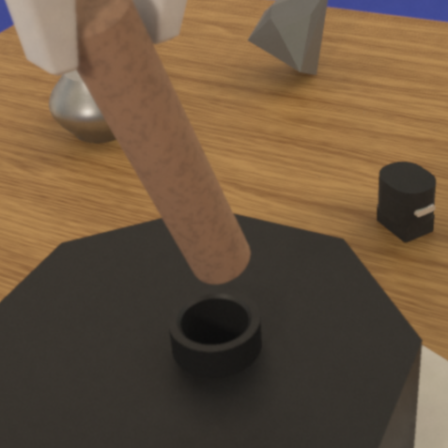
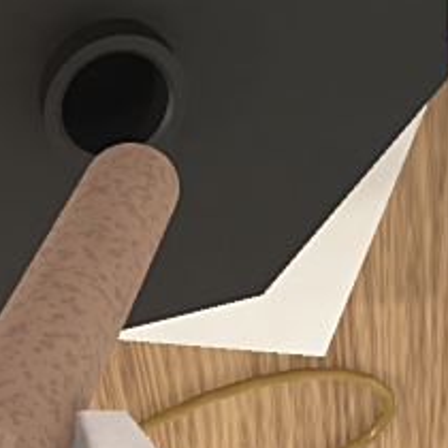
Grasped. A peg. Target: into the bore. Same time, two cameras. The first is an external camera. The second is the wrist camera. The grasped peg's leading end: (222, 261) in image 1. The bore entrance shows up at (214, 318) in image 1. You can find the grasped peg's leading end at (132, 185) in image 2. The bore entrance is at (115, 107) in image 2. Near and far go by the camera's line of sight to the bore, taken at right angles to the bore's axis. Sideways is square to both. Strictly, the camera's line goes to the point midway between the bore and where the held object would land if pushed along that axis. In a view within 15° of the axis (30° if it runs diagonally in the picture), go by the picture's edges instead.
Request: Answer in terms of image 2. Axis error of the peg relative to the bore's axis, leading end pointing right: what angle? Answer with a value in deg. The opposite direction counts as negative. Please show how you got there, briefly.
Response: Leading end at (132, 185)
50 mm back along its center line: (63, 319)
If it were straight, that would be at (187, 325)
The difference has a component of 111.5 px left
At about 7.05 px/mm, that's 111.5 / 7.05 = 15.8 mm
Its tail end leans asin(15.8 / 50) = 18° that way, so its leading end points right
Answer: 18
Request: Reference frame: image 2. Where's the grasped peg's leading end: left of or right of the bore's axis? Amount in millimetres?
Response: left, 2.5 mm
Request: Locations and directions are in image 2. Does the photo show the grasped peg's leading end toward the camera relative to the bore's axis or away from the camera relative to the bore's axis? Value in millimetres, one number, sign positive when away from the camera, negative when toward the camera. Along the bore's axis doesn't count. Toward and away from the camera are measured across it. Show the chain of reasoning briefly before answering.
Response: Image 2: leading end at (132, 185), bore at (115, 107)
Image 1: leading end at (222, 261), bore at (214, 318)
Let g be the gap along the axis, d the offset away from image 2's camera, and s the offset to the right in image 2
s ≈ -2.5 mm
In image 2 it looks 13.8 mm out along the axis: 0.38 g + 0.93 d + 0.01 s = 13.8
In image 1 it looks 15.5 mm out along the axis: 0.74 g - 0.23 d + 0.63 s = 15.5
Solving: g = 24.6 mm, d = 4.8 mm
Answer: 4.8
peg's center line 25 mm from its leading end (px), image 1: (194, 207)
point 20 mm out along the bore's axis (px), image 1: (209, 266)
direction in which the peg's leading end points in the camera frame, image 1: [0.27, 0.64, 0.72]
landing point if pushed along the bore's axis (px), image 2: (112, 135)
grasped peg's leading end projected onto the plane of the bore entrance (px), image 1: (228, 326)
